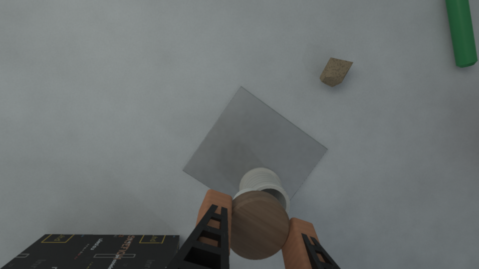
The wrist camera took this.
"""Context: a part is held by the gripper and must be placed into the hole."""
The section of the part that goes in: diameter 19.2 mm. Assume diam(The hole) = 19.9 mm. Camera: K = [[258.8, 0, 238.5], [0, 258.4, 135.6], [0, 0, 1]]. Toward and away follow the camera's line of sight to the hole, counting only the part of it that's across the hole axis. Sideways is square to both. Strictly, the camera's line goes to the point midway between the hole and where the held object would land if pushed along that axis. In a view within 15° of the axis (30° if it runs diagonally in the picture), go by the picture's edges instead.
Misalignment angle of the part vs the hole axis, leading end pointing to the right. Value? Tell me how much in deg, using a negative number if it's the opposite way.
-2

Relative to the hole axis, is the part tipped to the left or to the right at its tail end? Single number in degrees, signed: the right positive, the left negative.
2

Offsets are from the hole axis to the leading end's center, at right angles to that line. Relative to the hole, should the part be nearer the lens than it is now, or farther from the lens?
Farther

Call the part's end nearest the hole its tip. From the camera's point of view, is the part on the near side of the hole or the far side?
The near side.

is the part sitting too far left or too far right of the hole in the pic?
too far left

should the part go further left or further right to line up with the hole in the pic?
further right
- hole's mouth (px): (268, 205)
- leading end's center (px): (248, 204)
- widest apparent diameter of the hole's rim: 36 px
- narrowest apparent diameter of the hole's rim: 34 px
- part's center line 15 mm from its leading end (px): (253, 217)
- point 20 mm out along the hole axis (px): (276, 222)
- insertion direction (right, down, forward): [-0.08, -0.13, 0.99]
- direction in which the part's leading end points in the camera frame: [-0.11, -0.12, 0.99]
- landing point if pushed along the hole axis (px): (246, 197)
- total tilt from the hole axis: 2 degrees
